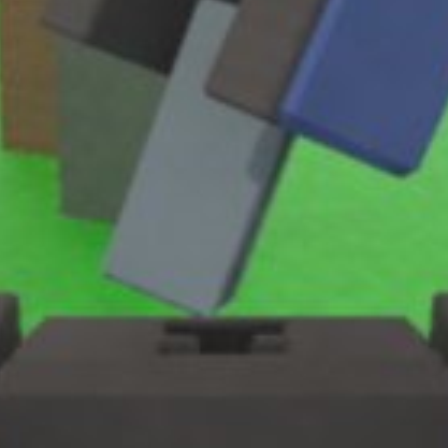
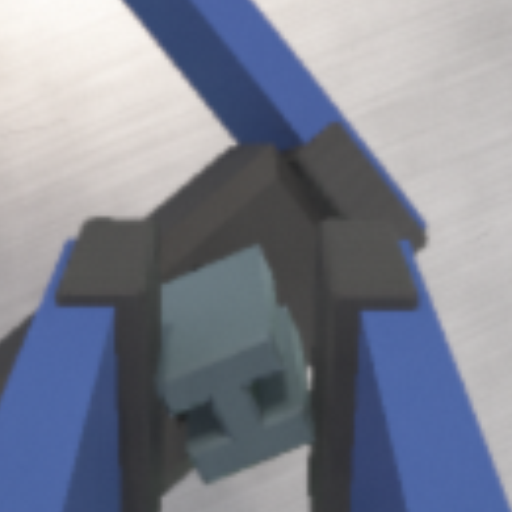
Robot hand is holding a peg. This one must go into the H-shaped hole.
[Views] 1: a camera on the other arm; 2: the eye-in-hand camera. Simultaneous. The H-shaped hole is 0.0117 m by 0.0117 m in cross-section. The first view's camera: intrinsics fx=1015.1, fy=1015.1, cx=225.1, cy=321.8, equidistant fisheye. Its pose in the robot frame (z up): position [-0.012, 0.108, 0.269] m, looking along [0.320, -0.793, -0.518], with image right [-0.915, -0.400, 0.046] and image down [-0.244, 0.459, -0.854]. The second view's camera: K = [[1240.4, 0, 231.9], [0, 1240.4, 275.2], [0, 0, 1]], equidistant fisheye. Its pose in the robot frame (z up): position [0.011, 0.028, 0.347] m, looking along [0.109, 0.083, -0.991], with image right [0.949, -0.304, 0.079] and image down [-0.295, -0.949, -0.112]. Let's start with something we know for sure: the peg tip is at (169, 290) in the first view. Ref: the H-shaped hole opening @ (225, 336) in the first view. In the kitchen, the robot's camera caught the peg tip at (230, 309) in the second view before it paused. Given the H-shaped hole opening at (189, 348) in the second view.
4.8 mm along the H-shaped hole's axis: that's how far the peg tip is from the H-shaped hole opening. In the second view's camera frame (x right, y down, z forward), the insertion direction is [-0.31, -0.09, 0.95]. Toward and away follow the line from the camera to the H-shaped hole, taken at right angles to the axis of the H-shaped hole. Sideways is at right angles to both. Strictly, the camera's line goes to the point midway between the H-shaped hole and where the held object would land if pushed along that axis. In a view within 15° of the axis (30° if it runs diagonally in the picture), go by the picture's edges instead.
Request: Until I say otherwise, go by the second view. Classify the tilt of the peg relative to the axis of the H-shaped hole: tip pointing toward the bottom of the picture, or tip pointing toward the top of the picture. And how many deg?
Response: Up, 18°

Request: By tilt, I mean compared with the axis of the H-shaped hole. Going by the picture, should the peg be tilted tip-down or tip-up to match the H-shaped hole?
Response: tip-down

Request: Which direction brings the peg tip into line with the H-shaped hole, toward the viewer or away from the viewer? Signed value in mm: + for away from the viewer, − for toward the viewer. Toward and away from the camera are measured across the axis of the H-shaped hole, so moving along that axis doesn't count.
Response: -0.6

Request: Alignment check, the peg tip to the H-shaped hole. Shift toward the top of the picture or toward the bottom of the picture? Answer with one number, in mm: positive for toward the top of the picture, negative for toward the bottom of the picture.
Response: -5.4

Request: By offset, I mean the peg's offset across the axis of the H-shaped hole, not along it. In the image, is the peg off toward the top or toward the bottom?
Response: Top

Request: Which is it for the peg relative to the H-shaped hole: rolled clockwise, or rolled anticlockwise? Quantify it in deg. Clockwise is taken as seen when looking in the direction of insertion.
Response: Clockwise, 13°

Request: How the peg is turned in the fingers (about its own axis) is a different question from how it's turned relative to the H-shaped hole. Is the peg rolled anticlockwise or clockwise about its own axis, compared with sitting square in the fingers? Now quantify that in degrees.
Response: Anticlockwise, 24°

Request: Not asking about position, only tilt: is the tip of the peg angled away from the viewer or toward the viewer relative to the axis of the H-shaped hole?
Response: Away
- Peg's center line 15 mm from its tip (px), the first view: (226, 136)
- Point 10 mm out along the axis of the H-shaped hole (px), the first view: (225, 231)
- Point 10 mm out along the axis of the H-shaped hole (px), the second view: (218, 363)
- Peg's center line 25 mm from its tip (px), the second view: (236, 408)
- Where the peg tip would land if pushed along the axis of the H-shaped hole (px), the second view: (216, 303)
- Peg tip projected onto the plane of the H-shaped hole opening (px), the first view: (169, 341)

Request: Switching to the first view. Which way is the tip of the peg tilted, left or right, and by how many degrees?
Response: Left, 20 degrees

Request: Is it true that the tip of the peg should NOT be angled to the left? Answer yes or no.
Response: yes

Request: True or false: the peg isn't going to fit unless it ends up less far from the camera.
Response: False

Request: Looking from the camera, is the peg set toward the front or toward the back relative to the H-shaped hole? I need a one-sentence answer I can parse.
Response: It is set toward the front.
